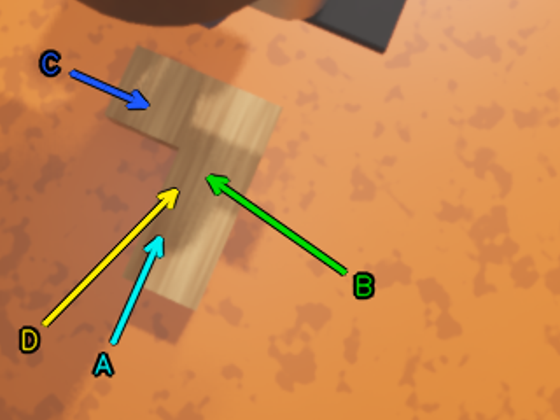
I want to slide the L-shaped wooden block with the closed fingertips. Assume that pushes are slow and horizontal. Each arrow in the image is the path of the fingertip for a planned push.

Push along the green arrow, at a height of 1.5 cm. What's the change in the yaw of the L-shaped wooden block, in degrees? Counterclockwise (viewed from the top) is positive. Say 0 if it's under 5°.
0
